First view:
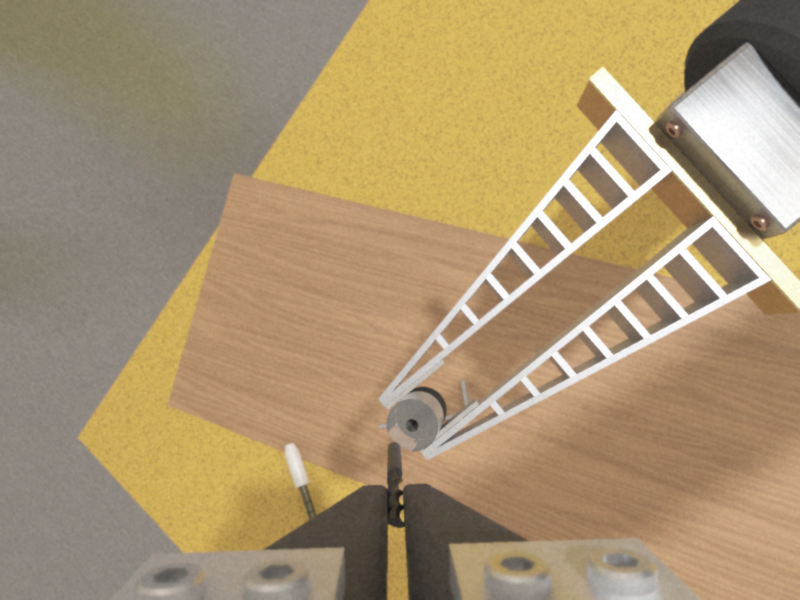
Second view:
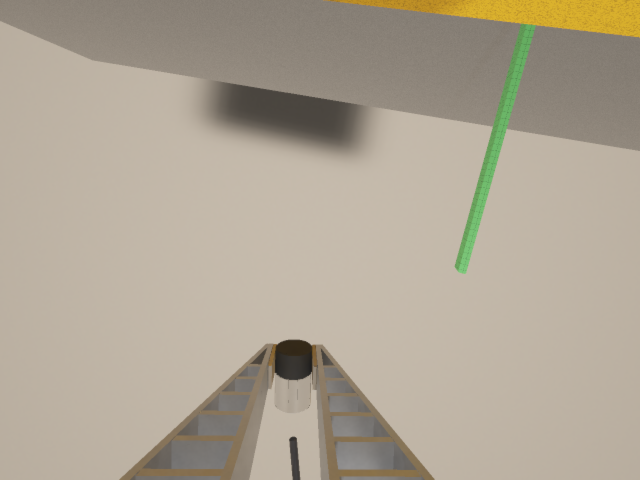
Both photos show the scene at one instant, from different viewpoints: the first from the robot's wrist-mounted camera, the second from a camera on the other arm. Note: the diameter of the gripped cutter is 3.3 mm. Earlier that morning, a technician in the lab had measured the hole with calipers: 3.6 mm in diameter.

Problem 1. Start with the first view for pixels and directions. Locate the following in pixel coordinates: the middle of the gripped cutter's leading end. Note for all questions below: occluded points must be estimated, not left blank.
[394, 448]
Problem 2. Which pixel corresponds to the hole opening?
[411, 425]
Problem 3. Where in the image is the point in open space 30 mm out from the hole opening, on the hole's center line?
[391, 453]
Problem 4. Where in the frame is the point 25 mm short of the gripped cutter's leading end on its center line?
[394, 477]
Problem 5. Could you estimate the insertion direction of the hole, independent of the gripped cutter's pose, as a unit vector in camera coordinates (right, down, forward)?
[0.18, -0.01, 0.98]
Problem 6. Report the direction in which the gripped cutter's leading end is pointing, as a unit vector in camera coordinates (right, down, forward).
[-0.02, 0.00, 1.00]
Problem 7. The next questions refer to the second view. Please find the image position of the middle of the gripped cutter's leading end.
[292, 438]
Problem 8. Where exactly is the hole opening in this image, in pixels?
[292, 402]
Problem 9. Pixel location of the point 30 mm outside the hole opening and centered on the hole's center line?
[290, 469]
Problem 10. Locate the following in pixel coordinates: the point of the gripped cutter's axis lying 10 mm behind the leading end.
[294, 462]
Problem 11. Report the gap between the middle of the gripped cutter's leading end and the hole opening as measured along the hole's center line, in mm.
18
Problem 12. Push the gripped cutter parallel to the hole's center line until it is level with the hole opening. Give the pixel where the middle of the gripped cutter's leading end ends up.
[293, 399]
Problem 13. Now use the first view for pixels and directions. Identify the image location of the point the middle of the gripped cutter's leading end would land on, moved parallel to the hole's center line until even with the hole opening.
[405, 432]
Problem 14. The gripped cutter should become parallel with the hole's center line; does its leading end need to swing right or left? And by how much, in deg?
11° right
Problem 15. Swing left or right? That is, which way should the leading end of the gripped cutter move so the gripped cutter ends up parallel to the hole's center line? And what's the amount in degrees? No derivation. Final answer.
11° right
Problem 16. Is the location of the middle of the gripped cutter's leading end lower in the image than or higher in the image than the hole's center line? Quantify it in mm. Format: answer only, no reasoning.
2 mm lower
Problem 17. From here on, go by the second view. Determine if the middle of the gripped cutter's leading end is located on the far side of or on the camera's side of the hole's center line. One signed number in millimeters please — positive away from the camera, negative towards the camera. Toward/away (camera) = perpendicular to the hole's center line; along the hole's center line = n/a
3
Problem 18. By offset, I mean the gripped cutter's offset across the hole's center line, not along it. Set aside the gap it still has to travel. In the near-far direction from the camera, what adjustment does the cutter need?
Move it nearer the camera.
